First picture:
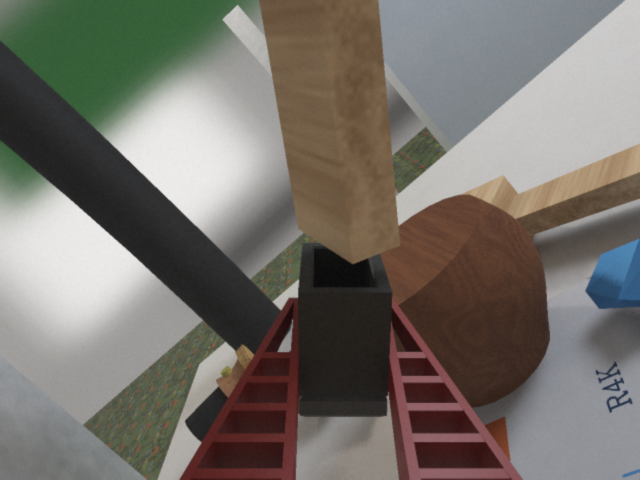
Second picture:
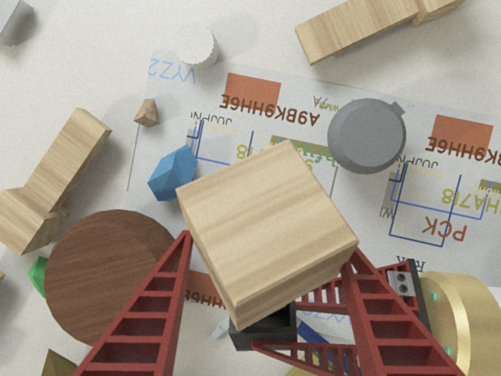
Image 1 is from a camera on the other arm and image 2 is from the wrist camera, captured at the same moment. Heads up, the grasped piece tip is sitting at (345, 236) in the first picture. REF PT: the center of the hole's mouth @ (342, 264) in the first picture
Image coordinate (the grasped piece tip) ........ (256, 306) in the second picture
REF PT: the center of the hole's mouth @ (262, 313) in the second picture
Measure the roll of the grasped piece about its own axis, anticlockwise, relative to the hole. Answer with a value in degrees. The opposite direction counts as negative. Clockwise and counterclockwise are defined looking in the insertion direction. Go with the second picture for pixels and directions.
+28
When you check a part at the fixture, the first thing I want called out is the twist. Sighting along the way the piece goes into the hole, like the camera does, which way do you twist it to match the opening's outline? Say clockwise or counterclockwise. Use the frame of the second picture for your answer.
clockwise
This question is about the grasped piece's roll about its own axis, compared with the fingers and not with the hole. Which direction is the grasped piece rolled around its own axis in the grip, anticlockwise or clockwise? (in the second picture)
anticlockwise
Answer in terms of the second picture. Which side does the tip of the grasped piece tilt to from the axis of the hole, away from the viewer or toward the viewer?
away
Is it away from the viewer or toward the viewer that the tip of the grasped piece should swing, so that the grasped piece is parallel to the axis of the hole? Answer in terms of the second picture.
toward
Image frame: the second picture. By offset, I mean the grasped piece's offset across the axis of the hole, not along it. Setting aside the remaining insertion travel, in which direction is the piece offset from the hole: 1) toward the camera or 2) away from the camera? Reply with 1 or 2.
2
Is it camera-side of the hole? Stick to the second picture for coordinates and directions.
No.
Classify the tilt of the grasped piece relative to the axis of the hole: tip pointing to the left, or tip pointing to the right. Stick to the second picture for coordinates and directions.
left
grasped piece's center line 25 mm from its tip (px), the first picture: (334, 151)
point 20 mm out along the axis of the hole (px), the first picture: (342, 195)
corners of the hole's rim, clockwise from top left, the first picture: (314, 246), (365, 246), (376, 286), (312, 286)
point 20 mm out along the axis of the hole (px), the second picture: (259, 300)
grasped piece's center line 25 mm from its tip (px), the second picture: (257, 295)
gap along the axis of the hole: 7 mm
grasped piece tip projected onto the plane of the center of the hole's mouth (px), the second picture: (257, 311)
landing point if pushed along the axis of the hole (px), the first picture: (345, 261)
